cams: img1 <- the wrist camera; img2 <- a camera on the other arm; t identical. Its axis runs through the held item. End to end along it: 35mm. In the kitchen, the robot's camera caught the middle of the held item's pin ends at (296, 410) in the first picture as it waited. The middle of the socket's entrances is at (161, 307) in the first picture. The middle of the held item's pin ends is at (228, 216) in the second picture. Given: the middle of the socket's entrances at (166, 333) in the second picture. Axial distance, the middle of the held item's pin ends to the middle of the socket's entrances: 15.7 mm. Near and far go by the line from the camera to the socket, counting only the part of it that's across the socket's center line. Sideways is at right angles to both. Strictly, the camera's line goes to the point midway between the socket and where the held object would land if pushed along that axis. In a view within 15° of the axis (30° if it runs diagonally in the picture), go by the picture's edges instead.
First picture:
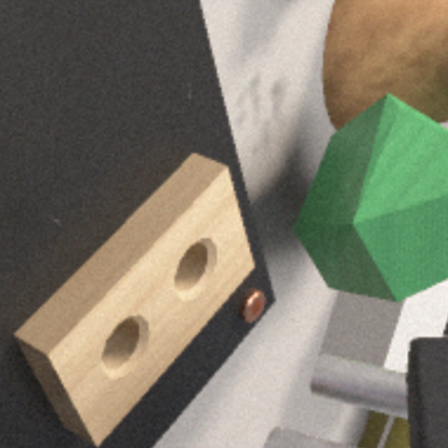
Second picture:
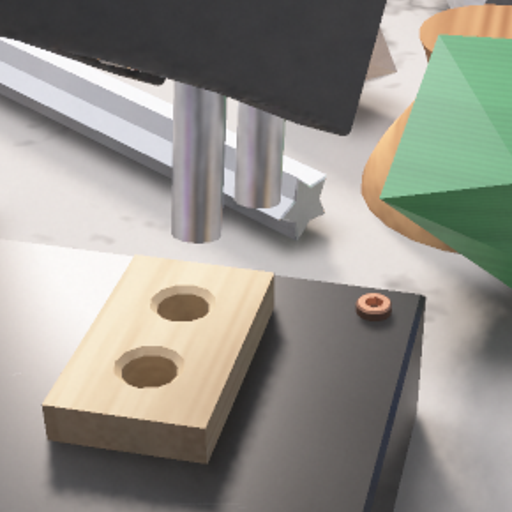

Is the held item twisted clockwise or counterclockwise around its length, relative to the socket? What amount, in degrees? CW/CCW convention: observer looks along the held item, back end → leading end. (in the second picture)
14.7 degrees clockwise
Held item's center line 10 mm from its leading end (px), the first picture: (389, 434)
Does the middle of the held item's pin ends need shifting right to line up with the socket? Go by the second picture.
No
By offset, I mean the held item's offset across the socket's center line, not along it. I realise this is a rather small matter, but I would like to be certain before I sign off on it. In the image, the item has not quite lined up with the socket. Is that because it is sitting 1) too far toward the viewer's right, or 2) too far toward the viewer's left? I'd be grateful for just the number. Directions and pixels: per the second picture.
1
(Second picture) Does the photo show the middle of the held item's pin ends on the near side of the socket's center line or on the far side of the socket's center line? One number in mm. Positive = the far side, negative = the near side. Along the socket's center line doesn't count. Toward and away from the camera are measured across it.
-2.7
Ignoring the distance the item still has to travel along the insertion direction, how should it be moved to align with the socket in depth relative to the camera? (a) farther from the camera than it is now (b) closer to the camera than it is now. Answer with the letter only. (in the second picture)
a
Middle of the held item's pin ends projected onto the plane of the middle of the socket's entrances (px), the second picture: (232, 345)
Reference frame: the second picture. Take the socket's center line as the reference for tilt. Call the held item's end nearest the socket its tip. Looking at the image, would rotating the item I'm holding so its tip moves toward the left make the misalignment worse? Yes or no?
Yes
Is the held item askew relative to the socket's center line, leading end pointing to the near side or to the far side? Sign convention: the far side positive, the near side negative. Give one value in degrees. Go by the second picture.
-10.0
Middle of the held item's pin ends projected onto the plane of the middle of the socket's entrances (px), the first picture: (175, 351)
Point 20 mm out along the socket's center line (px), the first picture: (324, 384)
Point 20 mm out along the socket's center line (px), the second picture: (154, 167)
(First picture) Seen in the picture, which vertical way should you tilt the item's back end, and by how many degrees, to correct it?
Down, 9.3°
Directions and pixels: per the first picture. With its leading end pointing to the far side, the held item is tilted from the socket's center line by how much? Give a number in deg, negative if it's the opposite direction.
-5.8
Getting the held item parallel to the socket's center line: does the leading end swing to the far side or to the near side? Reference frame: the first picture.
Far side
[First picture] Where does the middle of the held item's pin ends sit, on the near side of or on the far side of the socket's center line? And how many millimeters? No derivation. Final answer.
6.5 mm to the far side
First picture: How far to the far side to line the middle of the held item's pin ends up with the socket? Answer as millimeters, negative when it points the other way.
-6.5
